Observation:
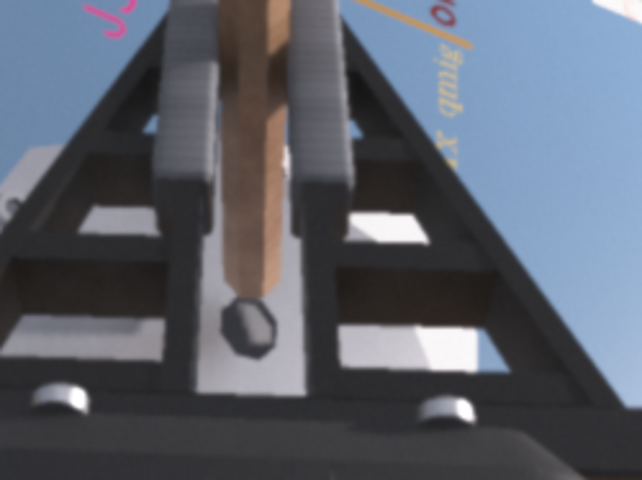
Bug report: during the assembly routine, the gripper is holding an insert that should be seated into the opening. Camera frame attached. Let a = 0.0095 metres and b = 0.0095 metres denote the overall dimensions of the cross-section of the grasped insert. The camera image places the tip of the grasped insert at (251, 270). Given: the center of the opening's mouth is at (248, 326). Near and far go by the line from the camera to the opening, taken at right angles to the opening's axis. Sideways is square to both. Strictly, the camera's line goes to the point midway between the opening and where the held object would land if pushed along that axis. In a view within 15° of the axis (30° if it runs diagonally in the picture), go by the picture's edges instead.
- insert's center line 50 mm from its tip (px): (253, 73)
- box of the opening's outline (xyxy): [220, 294, 276, 360]
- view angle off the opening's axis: 32°
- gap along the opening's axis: 10.6 mm
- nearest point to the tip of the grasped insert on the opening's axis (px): (270, 296)
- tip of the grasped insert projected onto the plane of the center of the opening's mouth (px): (230, 301)
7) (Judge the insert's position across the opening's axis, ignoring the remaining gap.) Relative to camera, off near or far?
Far
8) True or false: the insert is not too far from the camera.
False
